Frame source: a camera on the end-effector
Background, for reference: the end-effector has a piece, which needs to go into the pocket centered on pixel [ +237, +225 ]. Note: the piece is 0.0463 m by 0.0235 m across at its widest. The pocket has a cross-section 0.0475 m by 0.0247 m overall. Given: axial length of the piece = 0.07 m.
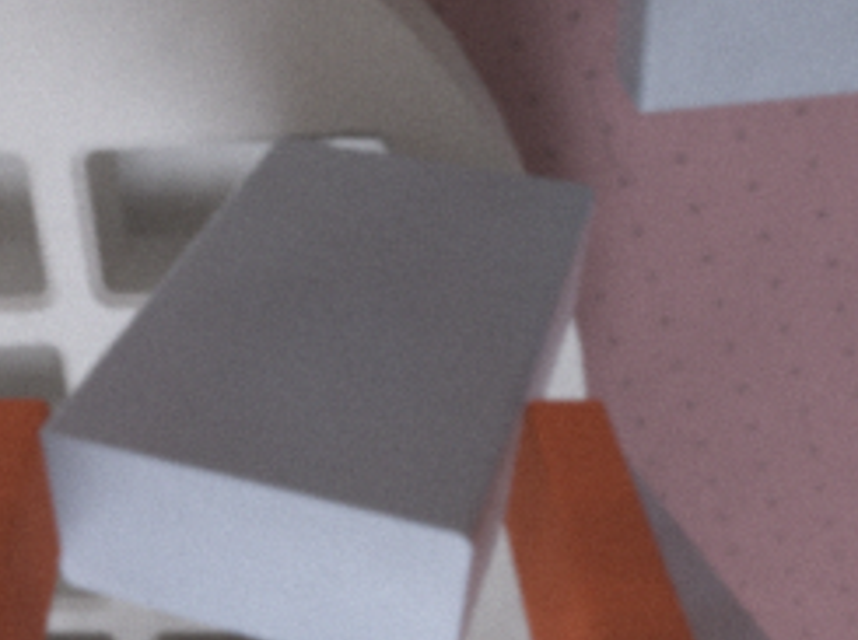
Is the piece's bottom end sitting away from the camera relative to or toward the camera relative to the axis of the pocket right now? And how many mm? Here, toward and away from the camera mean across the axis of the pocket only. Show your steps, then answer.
Leading end at (422, 235), pocket at (237, 225)
Gap along the axis ≈ 14.9 mm
Pushed straight in, it lands at (418, 196)
Its miss has a component of 34.4 px toward the camera
Scale that way ≈ 6.07 px/mm
Offset = 34.4 / 6.07 = 5.7 mm
=> toward, 5.7 mm
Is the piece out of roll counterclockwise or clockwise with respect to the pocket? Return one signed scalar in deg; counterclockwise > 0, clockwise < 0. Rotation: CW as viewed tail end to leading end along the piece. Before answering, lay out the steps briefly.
Across its leading end, its midline runs from (274, 208) to (582, 263)
Matched to the pocket, that would run from (274, 218) to (584, 254)
So it's rolled about 4° clockwise
=> -4
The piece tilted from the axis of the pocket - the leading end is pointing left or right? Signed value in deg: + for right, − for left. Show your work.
Leading end at (422, 235)
50 mm back along its center line: (307, 446)
If it were straight, that would be at (445, 417)
The difference has a component of 133.5 px left
At about 8.84 px/mm, that's 133.5 / 8.84 = 15.1 mm
Its tail end leans asin(15.1 / 50) = 18° that way, so its leading end points right
=> 18
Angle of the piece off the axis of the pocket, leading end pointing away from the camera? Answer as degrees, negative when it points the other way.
-8
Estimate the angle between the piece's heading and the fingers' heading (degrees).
21 deg
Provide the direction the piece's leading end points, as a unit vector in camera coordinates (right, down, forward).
[0.36, -0.66, 0.66]
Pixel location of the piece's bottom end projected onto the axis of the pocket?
(229, 264)
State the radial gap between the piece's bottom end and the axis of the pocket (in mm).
28.8 mm
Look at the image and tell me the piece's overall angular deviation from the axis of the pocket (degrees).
19 deg
